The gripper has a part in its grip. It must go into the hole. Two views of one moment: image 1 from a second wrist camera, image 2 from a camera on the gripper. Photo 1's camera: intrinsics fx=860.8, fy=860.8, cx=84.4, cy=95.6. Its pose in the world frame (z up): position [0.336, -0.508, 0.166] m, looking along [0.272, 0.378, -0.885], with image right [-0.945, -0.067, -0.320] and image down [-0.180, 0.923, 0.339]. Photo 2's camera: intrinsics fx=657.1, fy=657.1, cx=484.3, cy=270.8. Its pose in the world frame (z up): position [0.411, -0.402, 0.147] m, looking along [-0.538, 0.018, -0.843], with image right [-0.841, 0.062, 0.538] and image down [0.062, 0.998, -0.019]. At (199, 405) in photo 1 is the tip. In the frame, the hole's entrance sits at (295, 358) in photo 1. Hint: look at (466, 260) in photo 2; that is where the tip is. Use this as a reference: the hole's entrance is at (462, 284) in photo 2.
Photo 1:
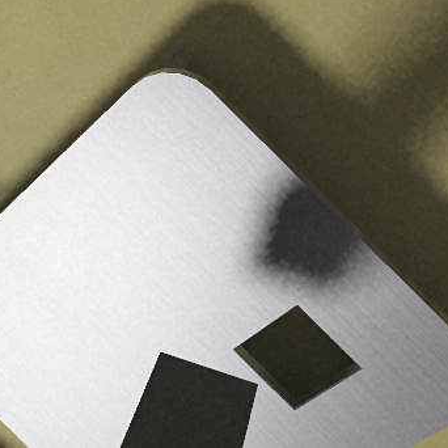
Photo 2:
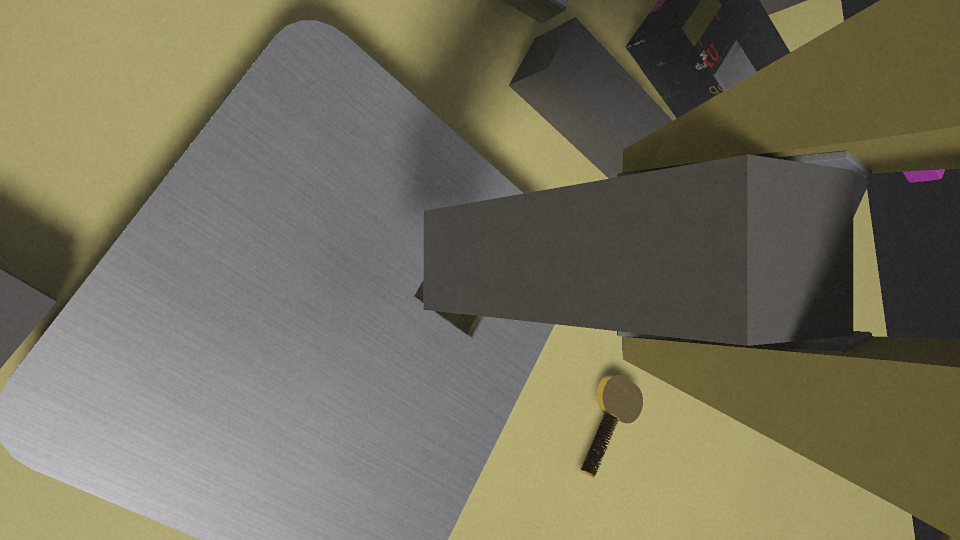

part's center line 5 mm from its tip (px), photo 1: (193, 425)
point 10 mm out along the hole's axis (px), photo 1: (290, 390)
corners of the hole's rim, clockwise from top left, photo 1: (234, 349), (297, 306), (360, 368), (294, 409)
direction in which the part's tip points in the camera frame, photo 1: [0.33, -0.35, 0.87]
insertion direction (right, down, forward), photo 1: [0.32, -0.34, 0.88]
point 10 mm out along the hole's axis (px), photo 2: (485, 284)
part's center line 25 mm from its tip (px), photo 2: (549, 258)
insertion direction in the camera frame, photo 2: [-0.54, 0.02, 0.84]
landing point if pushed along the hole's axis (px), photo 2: (402, 264)
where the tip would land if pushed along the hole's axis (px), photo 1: (226, 318)
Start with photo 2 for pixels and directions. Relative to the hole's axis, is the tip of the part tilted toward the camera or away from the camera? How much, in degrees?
1 deg away
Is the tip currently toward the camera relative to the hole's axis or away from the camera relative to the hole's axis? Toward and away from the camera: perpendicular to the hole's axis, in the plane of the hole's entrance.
toward
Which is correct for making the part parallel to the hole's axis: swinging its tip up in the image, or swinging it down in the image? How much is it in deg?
1 deg down
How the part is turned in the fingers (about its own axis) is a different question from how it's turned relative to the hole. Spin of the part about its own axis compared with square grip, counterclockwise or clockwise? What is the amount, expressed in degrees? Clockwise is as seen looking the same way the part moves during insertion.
0 deg
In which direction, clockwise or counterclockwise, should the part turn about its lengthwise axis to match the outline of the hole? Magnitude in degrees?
34 deg clockwise
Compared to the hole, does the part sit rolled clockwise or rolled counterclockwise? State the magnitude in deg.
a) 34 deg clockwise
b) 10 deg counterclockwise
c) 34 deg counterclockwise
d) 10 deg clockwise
c
